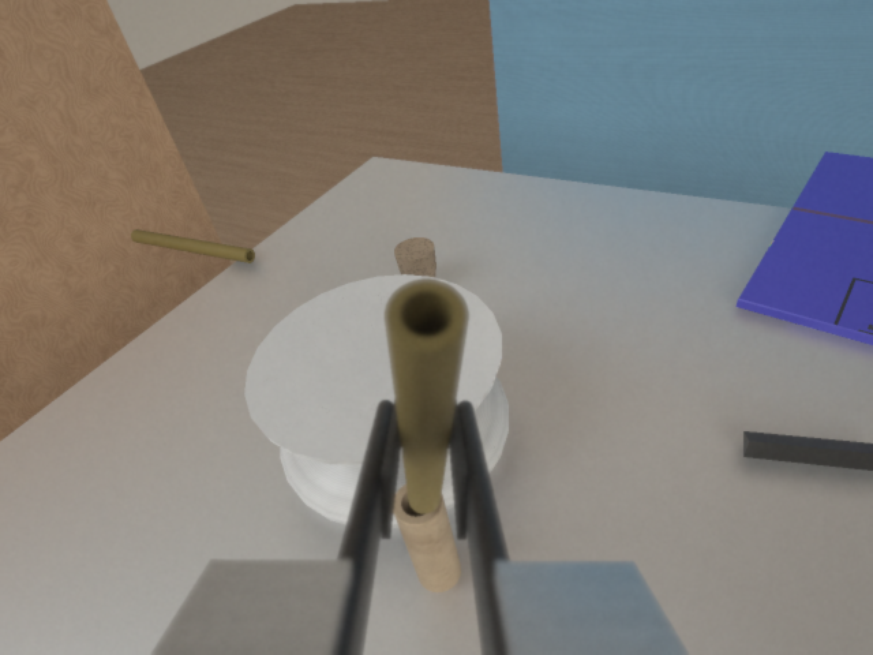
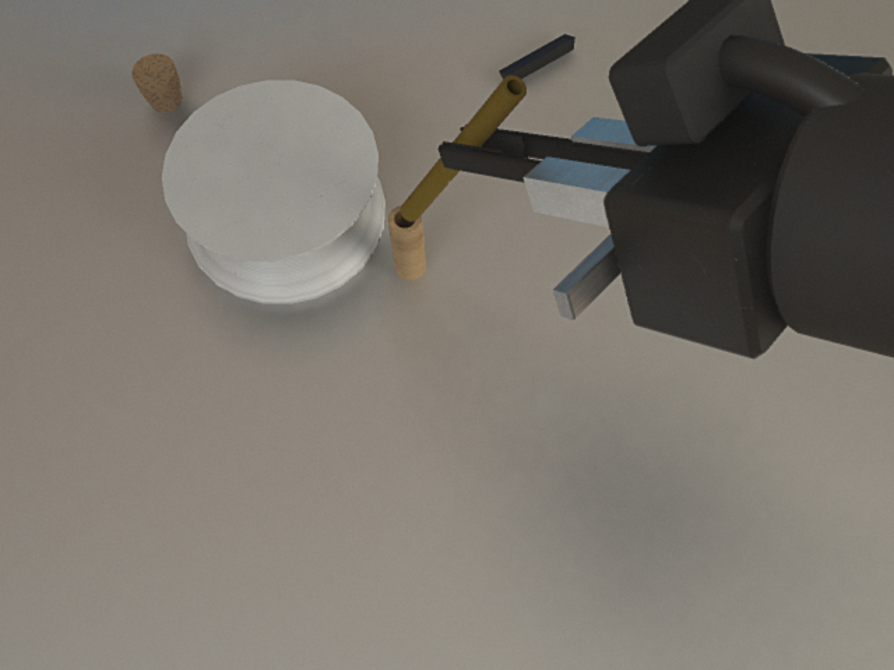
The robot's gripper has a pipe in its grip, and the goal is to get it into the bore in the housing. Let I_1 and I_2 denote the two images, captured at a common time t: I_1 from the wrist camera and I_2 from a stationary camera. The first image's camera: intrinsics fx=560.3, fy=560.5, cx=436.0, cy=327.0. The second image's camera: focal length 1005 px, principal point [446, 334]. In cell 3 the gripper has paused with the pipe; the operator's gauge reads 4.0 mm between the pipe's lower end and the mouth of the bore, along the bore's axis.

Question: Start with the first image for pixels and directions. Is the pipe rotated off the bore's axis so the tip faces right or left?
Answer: Left
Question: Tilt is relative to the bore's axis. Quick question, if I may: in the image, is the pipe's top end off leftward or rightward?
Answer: It is off 3° rightward.
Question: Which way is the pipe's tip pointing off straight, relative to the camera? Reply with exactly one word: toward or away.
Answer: away
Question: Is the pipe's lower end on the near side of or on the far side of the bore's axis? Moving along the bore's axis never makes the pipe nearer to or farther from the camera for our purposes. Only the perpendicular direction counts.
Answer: Near side
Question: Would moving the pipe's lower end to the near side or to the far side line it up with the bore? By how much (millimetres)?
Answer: 2 mm to the far side
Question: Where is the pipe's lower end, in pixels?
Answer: [424, 496]
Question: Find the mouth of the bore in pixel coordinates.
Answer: [417, 501]
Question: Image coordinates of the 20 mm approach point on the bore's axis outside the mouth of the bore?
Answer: [404, 460]
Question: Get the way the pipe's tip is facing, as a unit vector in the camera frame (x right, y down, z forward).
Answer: [-0.02, 0.46, 0.89]
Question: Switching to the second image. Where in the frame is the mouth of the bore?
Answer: [404, 218]
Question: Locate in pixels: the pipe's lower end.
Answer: [410, 211]
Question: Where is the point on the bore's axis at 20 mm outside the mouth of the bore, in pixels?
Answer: [401, 193]
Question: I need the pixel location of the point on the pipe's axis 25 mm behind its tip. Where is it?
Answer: [430, 187]
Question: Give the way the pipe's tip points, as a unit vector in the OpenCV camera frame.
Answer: [-0.36, 0.28, 0.89]
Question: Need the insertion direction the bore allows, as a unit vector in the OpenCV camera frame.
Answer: [0.03, 0.43, 0.90]
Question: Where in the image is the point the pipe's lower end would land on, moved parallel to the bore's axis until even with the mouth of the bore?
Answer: [410, 216]
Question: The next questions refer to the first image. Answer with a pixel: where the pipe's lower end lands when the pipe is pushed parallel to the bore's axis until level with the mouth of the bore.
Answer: [426, 504]
